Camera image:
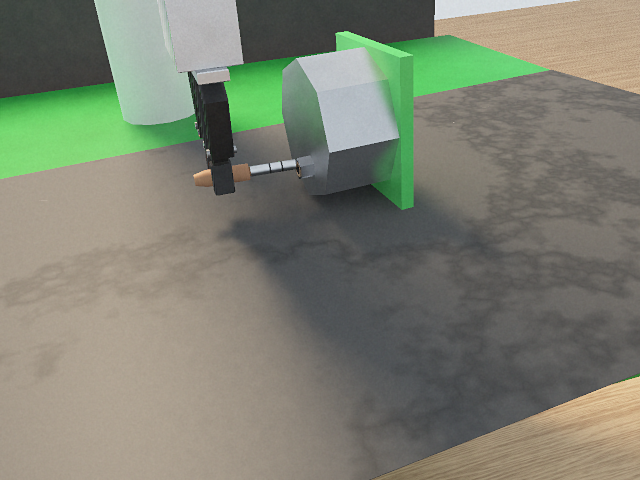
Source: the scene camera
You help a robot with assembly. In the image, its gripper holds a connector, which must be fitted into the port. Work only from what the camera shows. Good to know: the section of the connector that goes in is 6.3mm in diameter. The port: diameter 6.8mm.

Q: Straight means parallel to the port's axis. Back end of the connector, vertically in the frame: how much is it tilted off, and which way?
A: 3°, up

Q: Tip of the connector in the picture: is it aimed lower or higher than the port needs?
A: lower

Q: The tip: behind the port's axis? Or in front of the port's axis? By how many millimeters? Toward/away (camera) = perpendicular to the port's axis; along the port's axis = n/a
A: Hard to tell from this view: probably between 7.0 mm in front and 3.0 mm behind. I'd look again from closer, or from another side.

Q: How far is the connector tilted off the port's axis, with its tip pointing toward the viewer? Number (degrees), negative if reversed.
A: 8

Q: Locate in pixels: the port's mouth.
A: (297, 168)

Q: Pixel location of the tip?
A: (296, 163)

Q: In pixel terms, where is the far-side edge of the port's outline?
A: (296, 169)

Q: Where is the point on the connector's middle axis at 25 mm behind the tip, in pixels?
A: (256, 170)

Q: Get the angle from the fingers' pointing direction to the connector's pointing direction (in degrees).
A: 91

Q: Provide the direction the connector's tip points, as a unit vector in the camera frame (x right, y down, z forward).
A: [0.97, -0.18, 0.15]

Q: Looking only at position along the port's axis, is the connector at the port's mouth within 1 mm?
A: Yes

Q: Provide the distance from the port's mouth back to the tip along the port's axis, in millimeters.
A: 0.5

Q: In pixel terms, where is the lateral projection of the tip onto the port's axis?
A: (297, 168)

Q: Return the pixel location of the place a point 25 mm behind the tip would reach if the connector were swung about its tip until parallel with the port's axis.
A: (258, 172)

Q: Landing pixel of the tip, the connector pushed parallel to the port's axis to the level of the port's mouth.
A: (297, 163)
